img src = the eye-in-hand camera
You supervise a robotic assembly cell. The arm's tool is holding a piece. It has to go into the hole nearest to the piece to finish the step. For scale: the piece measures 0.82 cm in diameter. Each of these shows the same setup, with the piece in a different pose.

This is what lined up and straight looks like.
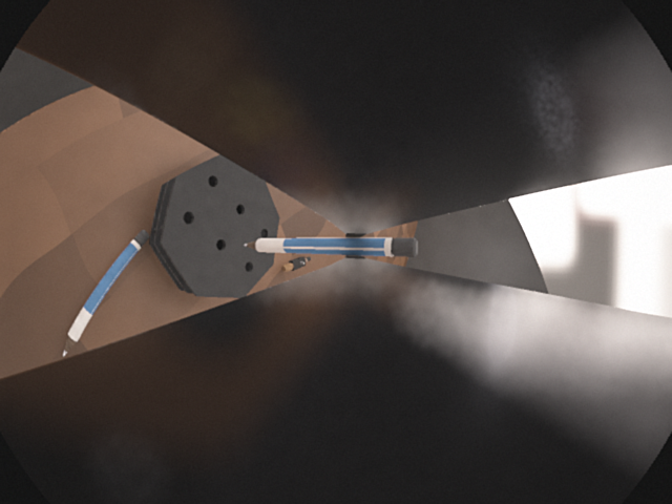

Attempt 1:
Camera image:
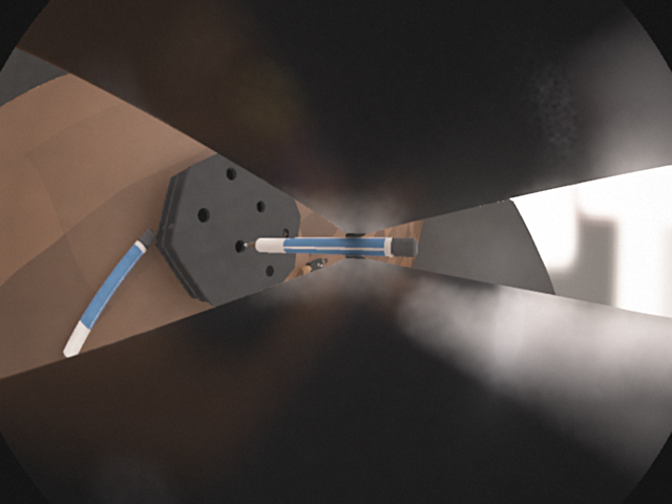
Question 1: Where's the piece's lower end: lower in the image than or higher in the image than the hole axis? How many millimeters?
Higher, 1.1 mm
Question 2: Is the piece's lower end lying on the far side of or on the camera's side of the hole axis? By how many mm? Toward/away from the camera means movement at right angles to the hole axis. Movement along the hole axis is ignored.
Far side, 3.6 mm

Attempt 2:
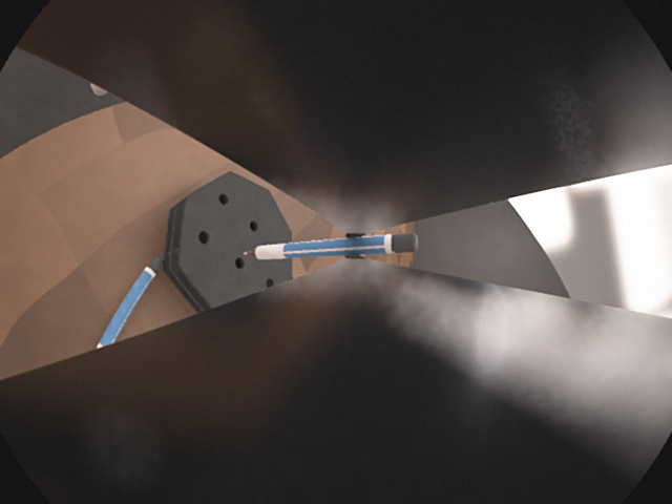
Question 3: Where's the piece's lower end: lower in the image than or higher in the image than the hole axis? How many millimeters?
Higher, 5.5 mm
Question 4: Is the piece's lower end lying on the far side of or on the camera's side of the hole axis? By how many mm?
Camera's side, 5.9 mm

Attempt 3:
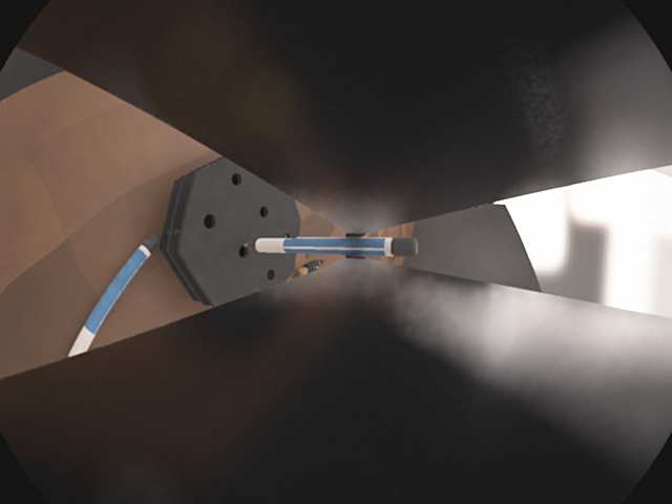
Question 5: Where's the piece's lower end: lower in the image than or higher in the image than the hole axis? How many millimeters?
Higher, 4.4 mm

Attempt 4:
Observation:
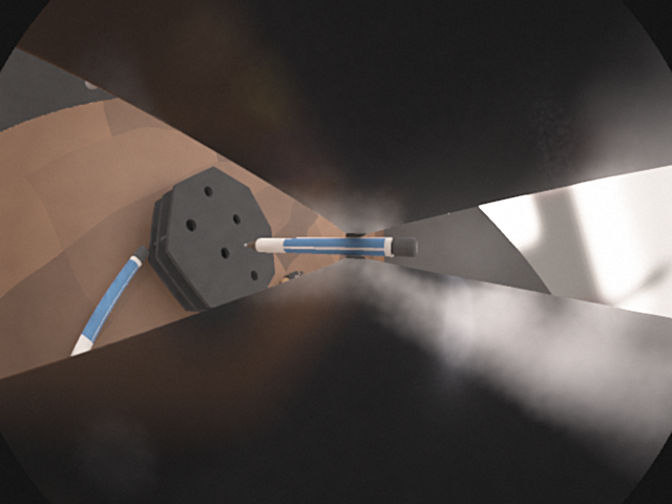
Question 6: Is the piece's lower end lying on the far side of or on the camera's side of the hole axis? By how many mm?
Camera's side, 1.9 mm

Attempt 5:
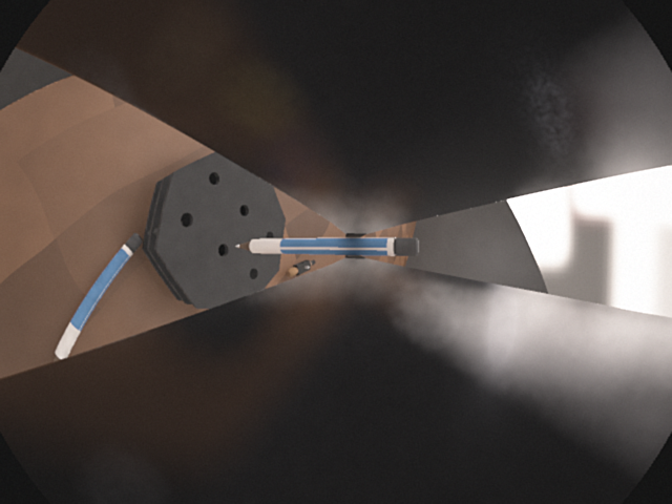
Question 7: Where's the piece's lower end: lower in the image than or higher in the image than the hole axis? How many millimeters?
Higher, 2.8 mm
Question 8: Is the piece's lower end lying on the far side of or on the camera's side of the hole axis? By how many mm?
Far side, 2.2 mm
